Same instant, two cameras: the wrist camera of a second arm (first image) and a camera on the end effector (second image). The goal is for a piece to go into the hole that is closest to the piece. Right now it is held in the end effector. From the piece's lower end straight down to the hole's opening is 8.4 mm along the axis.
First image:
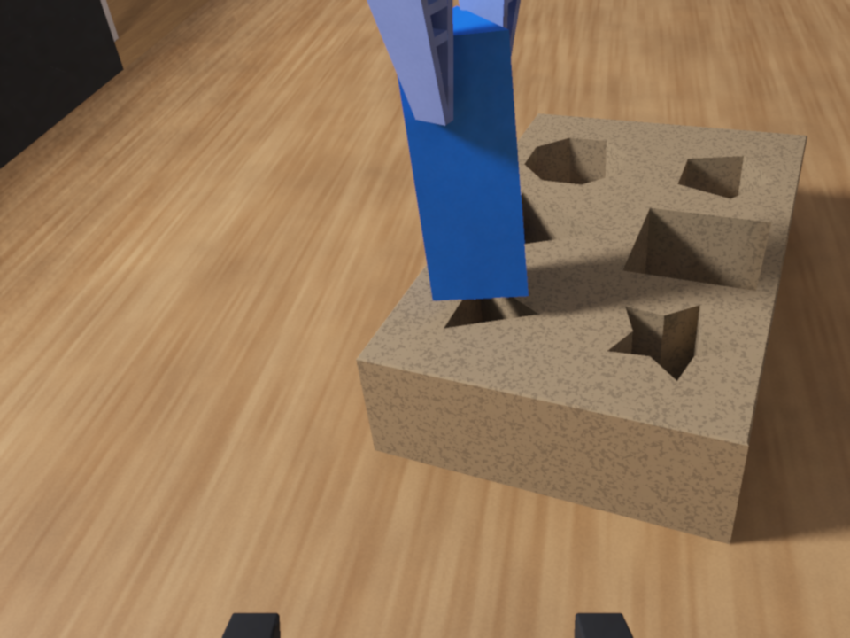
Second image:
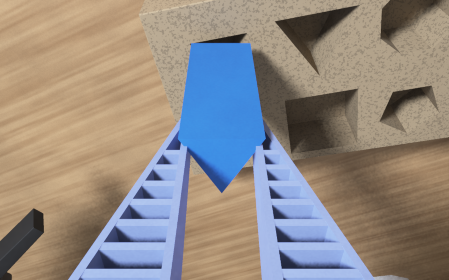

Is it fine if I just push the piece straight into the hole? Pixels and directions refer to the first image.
No. Roll the piece 11 degrees anticlockwise, as seen from its rear end. Move the piece 1 mm to the right. Then push it straight in.
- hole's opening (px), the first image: [486, 304]
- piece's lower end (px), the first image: [481, 282]
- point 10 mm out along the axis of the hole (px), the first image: [485, 279]
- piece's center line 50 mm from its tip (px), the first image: [464, 134]
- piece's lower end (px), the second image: [220, 58]
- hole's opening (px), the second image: [221, 53]
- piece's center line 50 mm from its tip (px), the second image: [221, 111]
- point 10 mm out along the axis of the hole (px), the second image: [221, 62]
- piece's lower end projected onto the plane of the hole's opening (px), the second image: [220, 51]
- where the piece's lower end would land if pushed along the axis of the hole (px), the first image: [483, 304]
